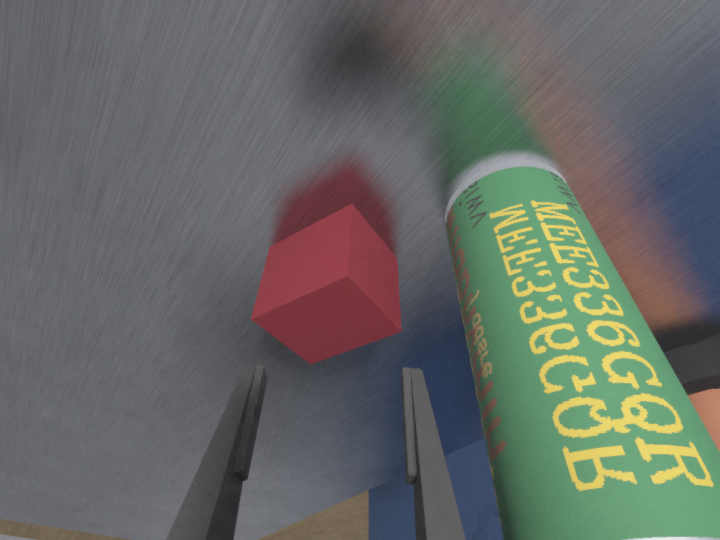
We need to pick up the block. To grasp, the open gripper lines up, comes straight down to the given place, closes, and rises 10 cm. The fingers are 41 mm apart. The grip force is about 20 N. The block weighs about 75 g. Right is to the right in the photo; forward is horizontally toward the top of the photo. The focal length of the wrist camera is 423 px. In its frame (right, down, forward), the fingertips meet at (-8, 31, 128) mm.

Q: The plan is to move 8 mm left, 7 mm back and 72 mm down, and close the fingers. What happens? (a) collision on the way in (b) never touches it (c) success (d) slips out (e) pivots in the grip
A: a
